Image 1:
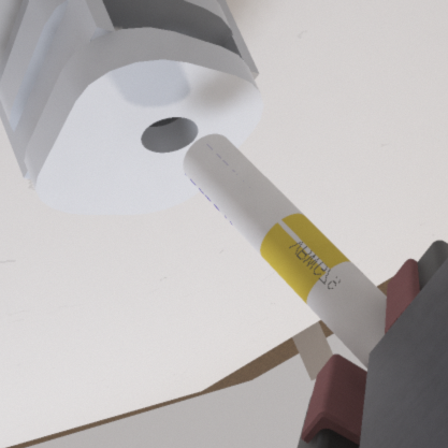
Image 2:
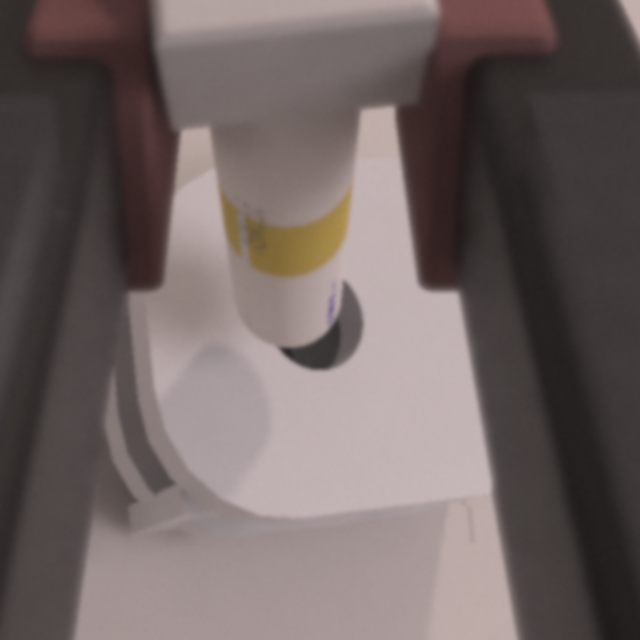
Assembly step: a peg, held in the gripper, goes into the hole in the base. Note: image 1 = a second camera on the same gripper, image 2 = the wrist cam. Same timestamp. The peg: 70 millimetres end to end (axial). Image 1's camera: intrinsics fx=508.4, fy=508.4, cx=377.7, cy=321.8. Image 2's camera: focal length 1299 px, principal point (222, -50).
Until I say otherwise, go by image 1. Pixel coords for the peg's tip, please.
(208, 158)

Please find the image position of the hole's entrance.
(170, 135)

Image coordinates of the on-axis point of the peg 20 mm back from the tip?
(274, 226)

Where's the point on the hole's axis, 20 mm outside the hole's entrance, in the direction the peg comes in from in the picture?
(208, 224)

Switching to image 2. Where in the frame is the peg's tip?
(287, 293)

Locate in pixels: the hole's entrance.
(315, 316)

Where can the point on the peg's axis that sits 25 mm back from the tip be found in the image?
(285, 207)

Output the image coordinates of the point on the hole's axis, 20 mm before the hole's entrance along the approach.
(394, 266)

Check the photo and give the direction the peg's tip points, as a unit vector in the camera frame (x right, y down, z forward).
[0.05, 0.51, 0.86]

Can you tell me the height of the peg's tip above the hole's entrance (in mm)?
10

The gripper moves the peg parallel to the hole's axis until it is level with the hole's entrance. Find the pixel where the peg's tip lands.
(253, 317)

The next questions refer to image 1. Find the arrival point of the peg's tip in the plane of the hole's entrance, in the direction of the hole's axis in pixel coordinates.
(188, 113)

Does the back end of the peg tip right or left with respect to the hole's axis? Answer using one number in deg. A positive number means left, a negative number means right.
-16

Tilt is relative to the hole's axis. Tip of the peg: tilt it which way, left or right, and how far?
16° to the right

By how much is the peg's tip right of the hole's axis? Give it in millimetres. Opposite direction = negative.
5

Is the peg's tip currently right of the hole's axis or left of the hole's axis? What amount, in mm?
5 mm right

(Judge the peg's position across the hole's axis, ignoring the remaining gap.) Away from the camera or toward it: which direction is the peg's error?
Toward the camera.

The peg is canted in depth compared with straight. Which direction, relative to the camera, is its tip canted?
Away from the camera

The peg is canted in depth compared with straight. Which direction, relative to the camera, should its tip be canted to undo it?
Toward the camera

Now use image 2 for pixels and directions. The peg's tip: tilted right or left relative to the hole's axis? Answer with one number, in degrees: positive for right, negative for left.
21

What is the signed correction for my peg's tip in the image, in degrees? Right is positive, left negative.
-21°

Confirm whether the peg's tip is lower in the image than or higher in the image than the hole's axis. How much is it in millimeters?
1 mm lower
